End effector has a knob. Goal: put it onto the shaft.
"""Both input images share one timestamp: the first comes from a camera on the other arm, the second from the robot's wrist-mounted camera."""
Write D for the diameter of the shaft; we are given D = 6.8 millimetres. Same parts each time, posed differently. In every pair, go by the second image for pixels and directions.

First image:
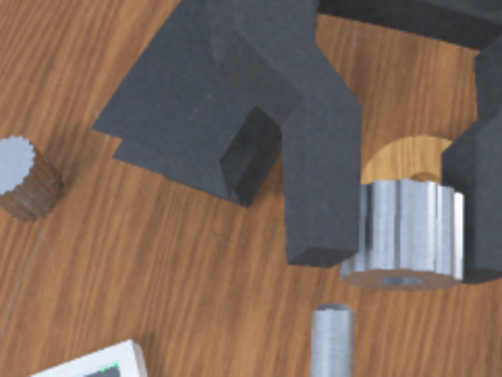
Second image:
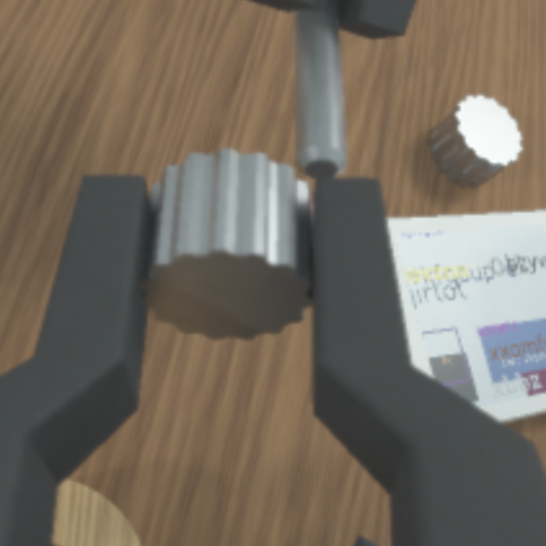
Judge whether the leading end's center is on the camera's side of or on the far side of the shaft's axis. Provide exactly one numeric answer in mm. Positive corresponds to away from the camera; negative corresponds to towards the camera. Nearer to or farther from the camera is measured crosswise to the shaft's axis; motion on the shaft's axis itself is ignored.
+0.3
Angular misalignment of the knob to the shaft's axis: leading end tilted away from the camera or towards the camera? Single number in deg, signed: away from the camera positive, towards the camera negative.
0
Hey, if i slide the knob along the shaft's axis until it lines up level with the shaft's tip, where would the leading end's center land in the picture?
[232, 170]

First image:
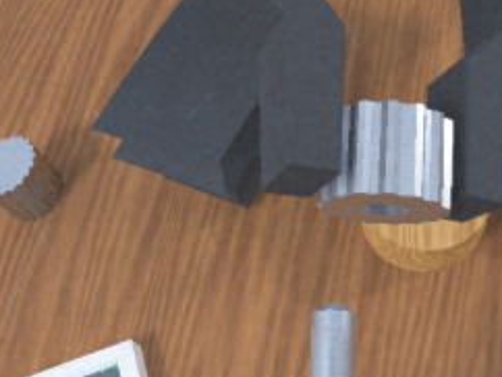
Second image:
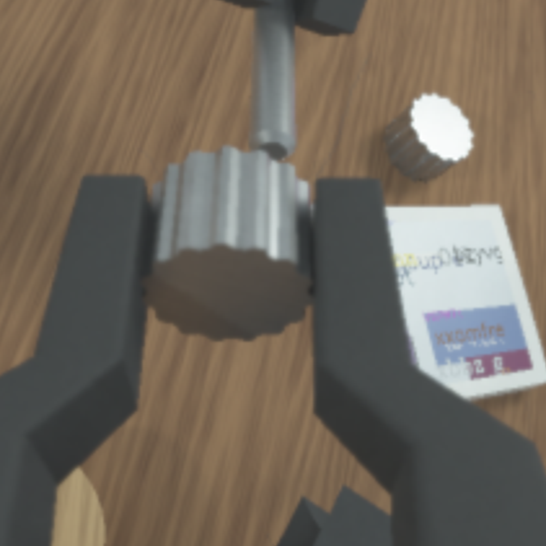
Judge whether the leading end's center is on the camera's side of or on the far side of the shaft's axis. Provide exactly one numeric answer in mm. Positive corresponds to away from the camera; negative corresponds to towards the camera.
-6.9
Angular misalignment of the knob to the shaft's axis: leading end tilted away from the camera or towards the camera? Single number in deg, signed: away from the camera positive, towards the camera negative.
+3
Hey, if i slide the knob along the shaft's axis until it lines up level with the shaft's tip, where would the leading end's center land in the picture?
[236, 117]

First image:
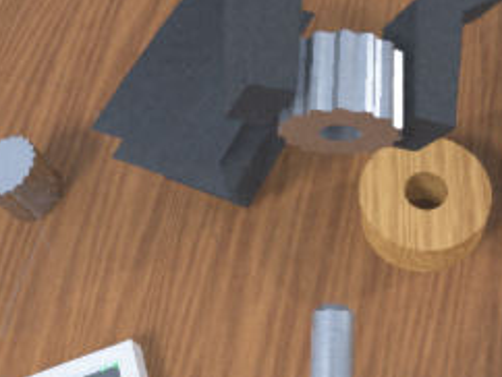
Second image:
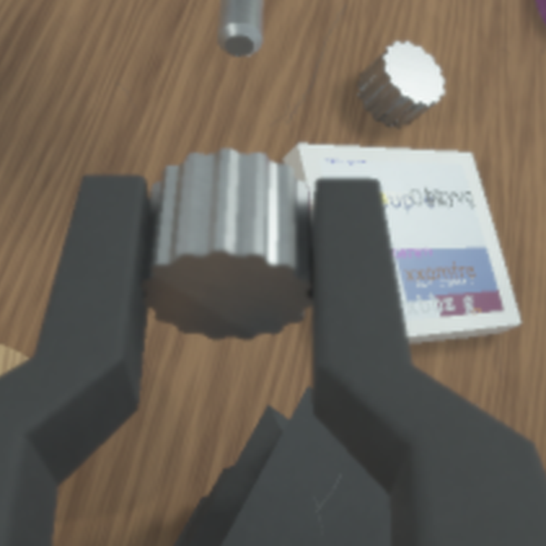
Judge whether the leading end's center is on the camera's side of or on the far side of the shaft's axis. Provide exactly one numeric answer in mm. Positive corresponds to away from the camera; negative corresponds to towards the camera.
0.0
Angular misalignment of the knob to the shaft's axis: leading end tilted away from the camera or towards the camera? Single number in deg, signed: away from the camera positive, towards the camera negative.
0
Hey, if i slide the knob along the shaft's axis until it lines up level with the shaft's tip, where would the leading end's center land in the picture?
[239, 45]

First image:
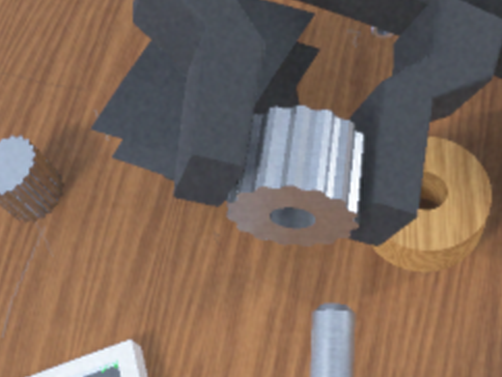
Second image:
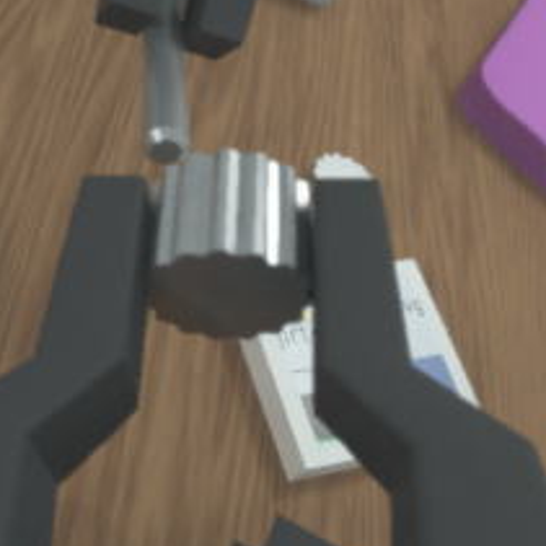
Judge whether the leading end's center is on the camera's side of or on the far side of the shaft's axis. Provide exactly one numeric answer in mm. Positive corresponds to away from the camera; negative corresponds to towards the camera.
-1.5
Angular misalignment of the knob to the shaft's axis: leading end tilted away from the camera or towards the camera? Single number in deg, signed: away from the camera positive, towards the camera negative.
-10
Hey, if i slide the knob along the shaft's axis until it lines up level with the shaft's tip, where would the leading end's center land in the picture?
[223, 138]
